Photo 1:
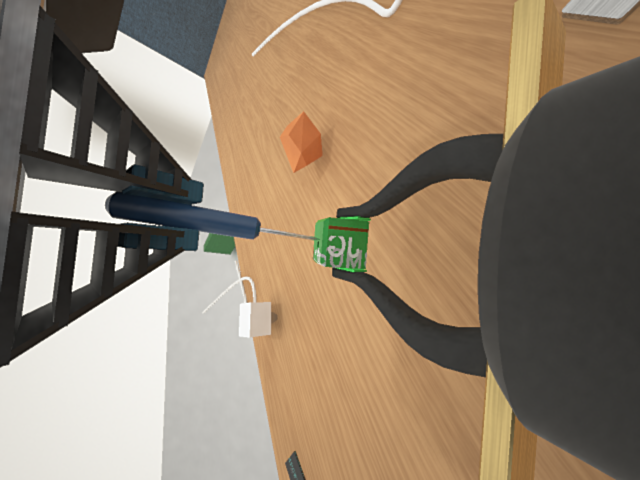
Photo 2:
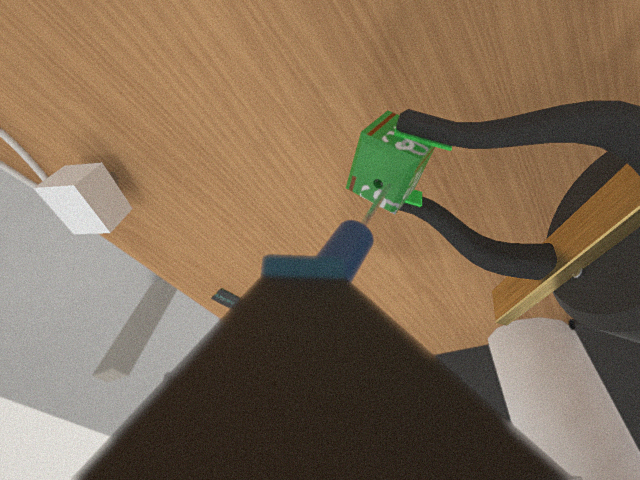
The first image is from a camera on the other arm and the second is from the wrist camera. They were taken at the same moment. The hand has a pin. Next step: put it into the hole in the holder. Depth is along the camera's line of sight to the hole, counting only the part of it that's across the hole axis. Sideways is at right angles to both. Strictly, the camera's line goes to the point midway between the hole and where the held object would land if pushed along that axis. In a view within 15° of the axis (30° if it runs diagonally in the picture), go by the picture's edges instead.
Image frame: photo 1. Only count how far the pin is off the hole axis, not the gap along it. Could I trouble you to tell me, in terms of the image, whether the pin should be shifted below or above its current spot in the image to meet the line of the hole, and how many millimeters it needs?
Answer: Below, 3 mm

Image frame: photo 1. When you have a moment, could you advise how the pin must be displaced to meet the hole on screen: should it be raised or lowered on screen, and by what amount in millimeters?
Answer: Lowered, 3 mm

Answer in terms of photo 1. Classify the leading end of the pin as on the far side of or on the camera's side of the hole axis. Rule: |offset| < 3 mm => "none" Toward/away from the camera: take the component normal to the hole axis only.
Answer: Camera's side
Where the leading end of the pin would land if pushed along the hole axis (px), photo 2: [390, 183]
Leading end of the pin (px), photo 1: [320, 239]
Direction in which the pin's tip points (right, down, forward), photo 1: [0.93, 0.16, 0.34]
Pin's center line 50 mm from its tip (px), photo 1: [210, 220]
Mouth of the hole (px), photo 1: [318, 244]
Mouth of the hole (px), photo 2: [378, 183]
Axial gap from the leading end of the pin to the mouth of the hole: 0 mm
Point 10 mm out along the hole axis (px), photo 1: [298, 243]

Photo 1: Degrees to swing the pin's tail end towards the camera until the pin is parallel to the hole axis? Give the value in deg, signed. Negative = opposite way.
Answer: -5

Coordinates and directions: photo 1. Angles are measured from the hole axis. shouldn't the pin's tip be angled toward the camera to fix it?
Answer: yes
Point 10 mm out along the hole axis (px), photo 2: [364, 198]
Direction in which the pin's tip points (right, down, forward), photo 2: [0.45, -0.56, 0.69]
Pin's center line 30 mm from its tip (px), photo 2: [357, 233]
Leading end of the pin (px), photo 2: [390, 183]
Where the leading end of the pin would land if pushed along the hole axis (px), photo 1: [320, 239]

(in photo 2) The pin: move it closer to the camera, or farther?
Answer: Farther

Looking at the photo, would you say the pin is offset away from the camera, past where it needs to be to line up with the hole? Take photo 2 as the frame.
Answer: No

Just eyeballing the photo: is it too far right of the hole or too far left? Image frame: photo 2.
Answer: It's too far right.

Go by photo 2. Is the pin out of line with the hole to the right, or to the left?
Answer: right

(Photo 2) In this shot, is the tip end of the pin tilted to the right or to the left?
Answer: It's tilted to the left.
